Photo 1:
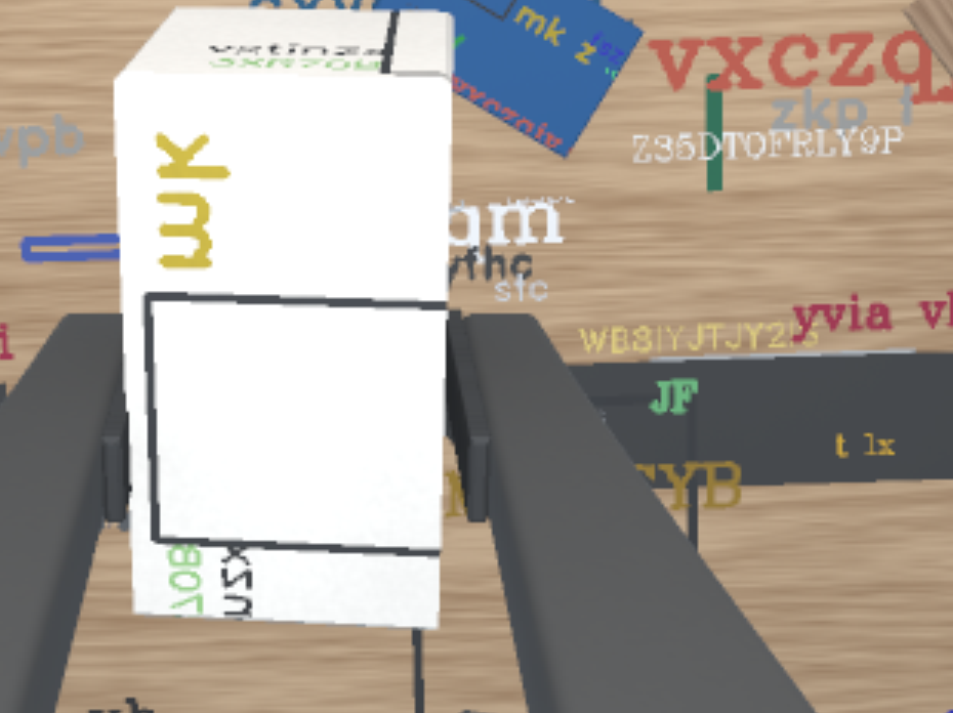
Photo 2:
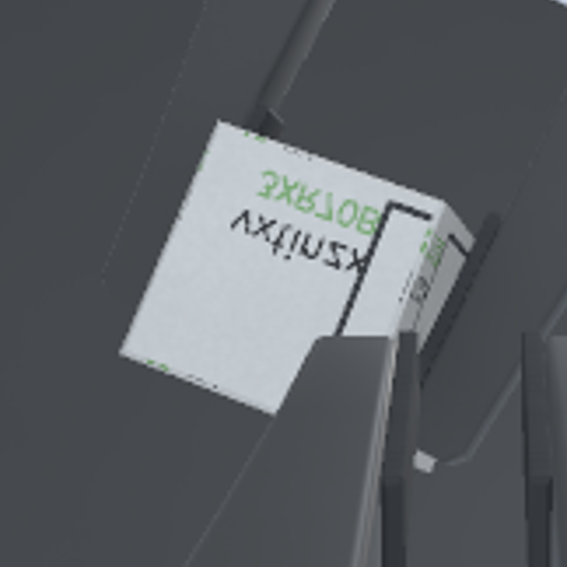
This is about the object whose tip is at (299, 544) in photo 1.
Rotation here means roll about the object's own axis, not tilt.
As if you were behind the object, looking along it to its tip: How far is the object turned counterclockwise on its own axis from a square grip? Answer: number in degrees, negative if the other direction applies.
-5

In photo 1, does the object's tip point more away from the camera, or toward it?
away

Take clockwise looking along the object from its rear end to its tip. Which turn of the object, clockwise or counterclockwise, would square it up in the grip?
counterclockwise

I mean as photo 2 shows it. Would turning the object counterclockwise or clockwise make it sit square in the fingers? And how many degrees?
5° clockwise

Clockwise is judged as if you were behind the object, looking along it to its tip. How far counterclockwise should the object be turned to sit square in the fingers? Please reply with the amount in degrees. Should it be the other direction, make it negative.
5
